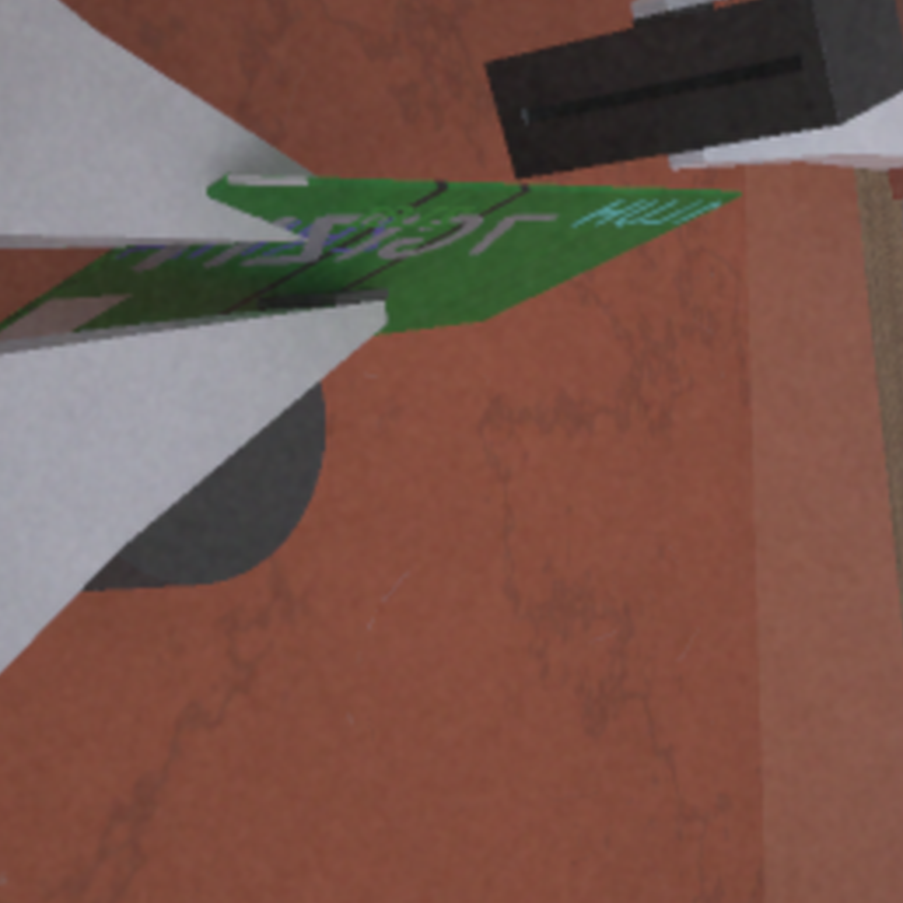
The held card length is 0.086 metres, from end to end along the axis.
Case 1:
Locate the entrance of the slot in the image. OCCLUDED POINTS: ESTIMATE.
(653, 92)

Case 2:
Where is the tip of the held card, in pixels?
(603, 260)

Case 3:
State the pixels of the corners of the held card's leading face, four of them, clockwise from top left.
(487, 313), (733, 194), (735, 199), (489, 318)

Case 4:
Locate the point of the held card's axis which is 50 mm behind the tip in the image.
(355, 276)

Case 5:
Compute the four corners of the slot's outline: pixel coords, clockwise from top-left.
(525, 111), (796, 56), (799, 70), (528, 123)

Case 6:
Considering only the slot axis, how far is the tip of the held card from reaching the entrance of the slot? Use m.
0.0218 m

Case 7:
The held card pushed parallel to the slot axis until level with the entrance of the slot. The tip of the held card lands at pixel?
(671, 223)

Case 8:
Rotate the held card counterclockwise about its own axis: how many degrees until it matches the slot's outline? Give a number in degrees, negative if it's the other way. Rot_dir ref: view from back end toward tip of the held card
-16

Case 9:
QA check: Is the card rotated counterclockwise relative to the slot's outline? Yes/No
Yes

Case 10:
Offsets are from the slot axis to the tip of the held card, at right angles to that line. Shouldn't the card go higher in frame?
Yes

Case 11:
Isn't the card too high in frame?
No

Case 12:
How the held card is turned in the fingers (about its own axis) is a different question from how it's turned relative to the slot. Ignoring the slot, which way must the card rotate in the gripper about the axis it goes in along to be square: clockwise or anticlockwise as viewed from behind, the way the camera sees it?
clockwise

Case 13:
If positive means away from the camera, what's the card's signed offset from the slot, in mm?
+7.5 mm

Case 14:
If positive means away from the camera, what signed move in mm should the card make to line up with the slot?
-7.5 mm

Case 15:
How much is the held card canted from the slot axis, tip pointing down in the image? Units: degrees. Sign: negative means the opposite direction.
15

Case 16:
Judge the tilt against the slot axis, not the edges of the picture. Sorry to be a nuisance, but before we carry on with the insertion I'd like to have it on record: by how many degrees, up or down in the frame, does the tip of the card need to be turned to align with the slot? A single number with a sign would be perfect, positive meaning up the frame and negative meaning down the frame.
+15°

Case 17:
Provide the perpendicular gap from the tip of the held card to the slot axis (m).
0.0231 m
